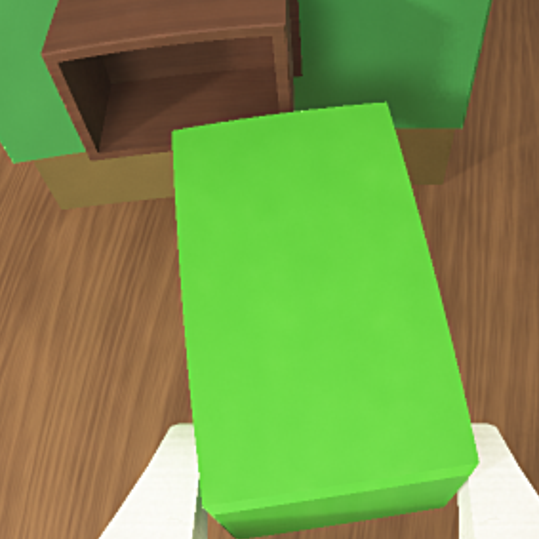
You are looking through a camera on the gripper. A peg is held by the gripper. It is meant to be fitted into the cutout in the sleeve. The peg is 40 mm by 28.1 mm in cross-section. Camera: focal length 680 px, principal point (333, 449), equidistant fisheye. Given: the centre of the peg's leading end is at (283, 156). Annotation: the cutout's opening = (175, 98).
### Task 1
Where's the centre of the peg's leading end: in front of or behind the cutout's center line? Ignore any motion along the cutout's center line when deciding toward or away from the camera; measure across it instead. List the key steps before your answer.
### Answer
Tip at (283, 156), cutout at (175, 98)
Gap along the axis ≈ 8.5 mm
Pushed straight in, it lands at (282, 126)
Its miss has a component of 25.9 px away from the viewer
Scale that way ≈ 3.3 px/mm
Offset = 25.9 / 3.3 = 7.8 mm
=> behind
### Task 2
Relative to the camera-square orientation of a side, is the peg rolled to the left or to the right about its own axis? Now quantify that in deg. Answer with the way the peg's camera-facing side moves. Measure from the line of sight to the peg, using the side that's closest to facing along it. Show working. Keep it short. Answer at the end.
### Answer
Across its tip, its midline runs from (190, 171) to (375, 145)
Square to the camera, that would run from (191, 173) to (375, 143)
So it's rolled about 3° to the right
=> 3° right
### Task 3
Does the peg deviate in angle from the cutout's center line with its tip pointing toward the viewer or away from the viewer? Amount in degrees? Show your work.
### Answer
Tip at (283, 156)
50 mm back along its center line: (321, 382)
If it were straight, that would be at (287, 386)
The difference has a component of 2.7 px toward the viewer
At about 2.21 px/mm, that's 2.7 / 2.21 = 1.2 mm
Its rear end leans asin(1.2 / 50) = 1° that way, so its tip points away from the viewer
=> 1° away
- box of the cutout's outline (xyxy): [57, 35, 281, 153]
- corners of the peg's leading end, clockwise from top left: (179, 129), (378, 102), (372, 183), (201, 207)
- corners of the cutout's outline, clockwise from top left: (57, 62), (272, 35), (281, 135), (98, 153)
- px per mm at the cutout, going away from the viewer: 3.4
